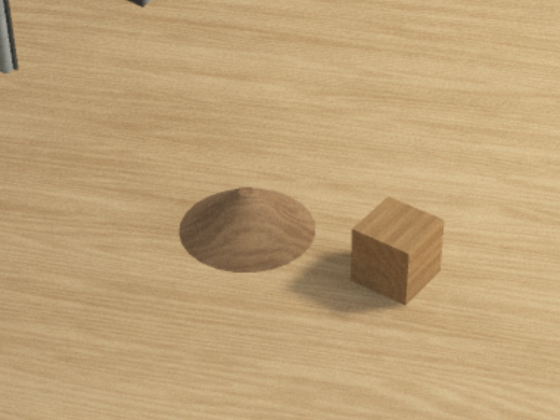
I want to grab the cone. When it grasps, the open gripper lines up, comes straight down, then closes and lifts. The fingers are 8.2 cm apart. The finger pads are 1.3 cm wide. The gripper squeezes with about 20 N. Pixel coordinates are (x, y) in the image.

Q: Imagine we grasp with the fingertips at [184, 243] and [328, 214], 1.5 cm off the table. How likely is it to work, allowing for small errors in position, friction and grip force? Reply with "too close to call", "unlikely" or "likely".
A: unlikely
